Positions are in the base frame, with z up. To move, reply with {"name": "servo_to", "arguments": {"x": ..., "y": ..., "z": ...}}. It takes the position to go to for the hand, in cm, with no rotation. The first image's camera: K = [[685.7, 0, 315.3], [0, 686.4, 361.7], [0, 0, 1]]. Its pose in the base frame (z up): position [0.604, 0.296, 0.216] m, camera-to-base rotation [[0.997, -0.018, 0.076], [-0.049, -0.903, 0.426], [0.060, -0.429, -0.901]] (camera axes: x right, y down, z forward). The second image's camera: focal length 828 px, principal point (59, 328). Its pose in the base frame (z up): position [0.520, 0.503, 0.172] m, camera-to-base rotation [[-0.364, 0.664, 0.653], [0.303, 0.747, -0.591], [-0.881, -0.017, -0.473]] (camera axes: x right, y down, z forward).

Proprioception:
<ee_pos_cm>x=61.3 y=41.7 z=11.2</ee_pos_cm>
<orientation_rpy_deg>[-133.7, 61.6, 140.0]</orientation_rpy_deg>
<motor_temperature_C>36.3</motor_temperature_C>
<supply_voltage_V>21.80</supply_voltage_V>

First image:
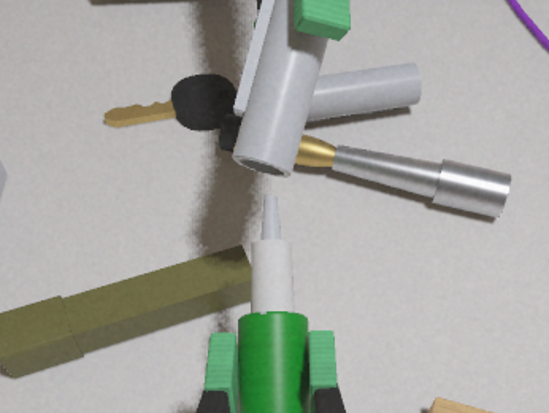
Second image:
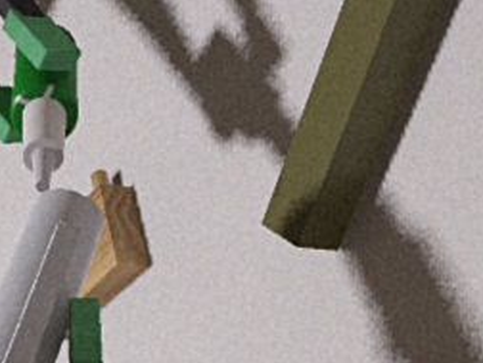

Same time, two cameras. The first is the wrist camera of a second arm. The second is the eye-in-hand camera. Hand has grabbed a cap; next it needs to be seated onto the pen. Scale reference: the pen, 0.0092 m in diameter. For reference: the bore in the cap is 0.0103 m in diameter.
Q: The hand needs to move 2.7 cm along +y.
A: {"name": "servo_to", "arguments": {"x": 61.3, "y": 44.4, "z": 11.2}}
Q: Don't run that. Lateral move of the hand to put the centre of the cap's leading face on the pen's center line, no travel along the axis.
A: {"name": "servo_to", "arguments": {"x": 61.5, "y": 41.5, "z": 11.7}}
